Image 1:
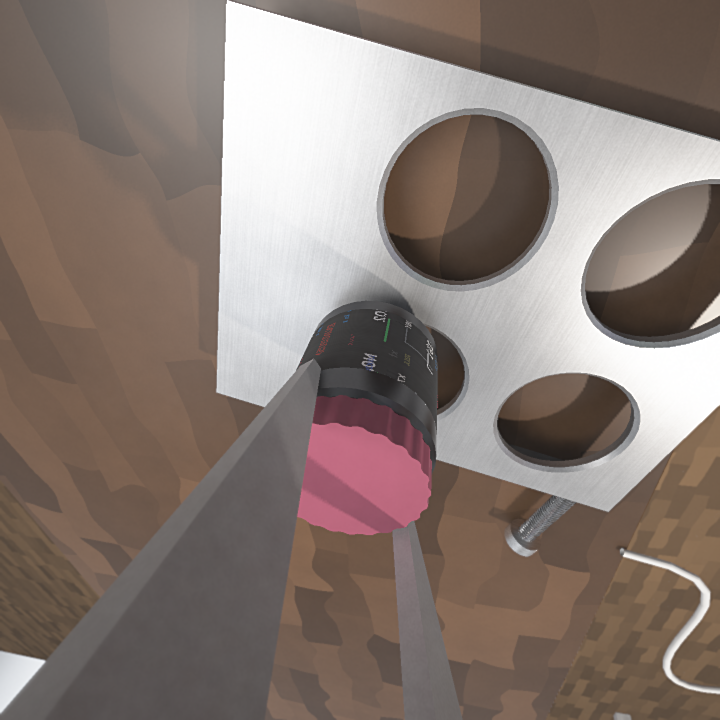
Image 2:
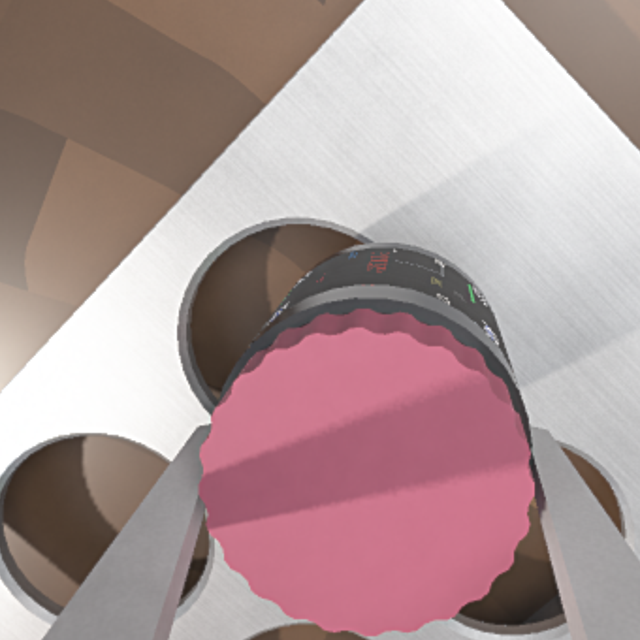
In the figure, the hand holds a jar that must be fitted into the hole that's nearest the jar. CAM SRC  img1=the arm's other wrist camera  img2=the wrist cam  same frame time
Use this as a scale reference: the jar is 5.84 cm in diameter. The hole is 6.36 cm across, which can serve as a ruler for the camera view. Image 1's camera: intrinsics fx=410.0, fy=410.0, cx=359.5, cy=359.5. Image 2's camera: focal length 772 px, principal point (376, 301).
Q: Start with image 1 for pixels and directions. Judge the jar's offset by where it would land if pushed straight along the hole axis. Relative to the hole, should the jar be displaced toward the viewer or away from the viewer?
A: Away from the viewer
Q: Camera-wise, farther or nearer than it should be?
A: Nearer
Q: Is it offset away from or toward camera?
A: Toward
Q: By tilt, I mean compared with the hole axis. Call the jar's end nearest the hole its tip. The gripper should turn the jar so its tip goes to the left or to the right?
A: So the tip goes to the right.
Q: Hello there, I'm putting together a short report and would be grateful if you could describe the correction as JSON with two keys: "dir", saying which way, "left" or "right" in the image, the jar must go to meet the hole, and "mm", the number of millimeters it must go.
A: {"dir": "right", "mm": 15}
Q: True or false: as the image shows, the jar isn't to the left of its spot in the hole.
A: False
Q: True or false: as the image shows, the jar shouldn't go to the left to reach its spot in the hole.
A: True
